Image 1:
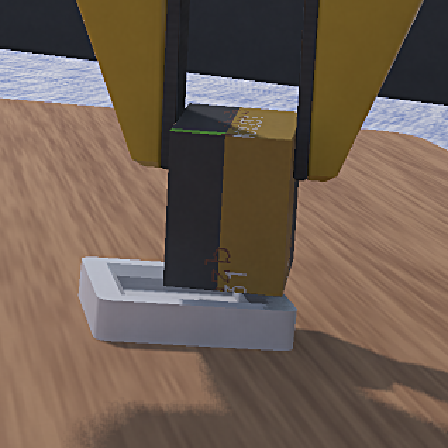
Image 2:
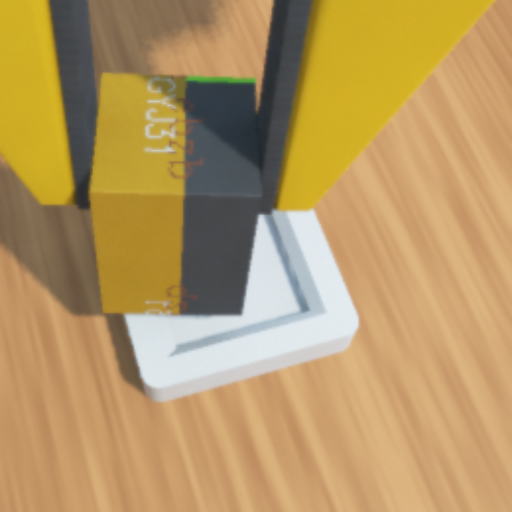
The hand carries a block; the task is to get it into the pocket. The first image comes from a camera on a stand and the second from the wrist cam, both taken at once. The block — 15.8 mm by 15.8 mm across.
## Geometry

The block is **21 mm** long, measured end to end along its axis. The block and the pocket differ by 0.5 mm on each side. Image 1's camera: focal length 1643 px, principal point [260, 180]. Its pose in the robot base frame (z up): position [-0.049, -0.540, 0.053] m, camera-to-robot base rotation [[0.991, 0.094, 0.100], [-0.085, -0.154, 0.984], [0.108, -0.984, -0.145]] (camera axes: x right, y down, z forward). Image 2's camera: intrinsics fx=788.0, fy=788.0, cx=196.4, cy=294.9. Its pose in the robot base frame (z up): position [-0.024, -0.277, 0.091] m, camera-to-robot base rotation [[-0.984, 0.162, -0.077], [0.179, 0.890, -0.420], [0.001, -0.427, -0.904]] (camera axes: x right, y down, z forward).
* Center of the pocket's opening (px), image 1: [185, 282]
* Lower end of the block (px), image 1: [230, 272]
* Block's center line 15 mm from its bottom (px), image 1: [236, 166]
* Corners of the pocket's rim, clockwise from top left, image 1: [117, 265], [235, 273], [257, 301], [131, 293]
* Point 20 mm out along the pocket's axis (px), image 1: [200, 138]
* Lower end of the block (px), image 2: [174, 258]
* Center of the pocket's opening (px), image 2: [223, 263]
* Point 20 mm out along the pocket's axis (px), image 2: [229, 170]
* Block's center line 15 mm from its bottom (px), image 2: [176, 174]
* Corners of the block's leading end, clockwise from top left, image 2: [112, 205], [238, 209], [242, 317], [103, 313]
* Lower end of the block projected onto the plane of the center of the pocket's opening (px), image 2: [174, 267]
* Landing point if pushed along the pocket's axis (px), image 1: [228, 287]

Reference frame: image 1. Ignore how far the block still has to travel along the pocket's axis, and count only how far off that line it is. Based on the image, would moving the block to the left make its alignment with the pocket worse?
No

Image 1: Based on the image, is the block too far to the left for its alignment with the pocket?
No

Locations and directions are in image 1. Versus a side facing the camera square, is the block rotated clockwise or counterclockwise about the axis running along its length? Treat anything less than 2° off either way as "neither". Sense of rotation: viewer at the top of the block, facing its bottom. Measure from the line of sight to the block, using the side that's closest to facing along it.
Clockwise

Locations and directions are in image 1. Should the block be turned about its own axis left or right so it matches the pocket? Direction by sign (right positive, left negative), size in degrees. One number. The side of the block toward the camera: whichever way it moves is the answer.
+17

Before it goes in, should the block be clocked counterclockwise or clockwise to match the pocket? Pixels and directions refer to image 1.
counterclockwise

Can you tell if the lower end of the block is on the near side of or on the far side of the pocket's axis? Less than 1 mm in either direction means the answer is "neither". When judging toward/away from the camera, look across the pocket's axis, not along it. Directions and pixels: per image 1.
neither

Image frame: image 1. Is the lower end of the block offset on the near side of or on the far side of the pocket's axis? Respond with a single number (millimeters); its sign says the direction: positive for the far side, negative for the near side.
-0.2

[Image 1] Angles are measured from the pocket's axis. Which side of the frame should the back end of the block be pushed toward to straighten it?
Right

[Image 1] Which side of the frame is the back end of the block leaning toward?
Left

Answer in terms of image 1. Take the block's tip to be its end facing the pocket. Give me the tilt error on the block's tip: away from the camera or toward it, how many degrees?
Away from the camera, 7°

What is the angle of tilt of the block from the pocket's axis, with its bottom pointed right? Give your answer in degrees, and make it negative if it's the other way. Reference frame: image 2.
-2

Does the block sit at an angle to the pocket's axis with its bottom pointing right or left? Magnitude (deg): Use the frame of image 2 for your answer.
Left, 2°

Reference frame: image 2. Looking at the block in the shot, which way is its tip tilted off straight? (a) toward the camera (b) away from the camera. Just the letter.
a

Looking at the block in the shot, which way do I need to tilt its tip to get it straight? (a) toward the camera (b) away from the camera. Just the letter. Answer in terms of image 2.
b
